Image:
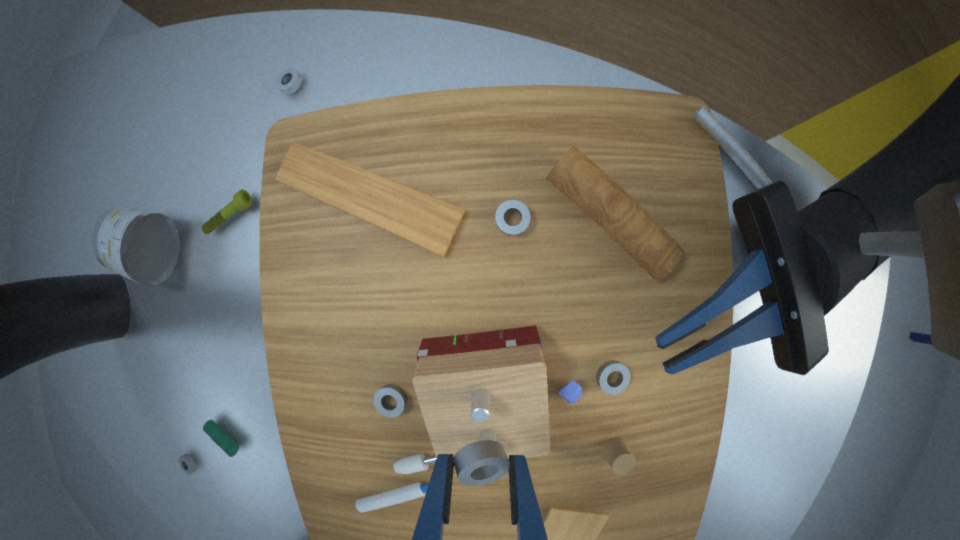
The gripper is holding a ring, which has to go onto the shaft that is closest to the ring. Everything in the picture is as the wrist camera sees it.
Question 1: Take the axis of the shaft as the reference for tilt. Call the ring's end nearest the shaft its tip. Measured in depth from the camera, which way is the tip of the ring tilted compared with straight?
Toward the camera
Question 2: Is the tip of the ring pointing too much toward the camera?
Yes
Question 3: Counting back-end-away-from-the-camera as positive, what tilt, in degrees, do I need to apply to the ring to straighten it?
-9 degrees
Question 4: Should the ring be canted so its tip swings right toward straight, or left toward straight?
Right
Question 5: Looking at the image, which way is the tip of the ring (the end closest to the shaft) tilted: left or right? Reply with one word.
left
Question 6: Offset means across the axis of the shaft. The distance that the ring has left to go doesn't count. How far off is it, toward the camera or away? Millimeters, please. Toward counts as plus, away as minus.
+9.4 mm
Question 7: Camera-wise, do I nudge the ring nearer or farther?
farther
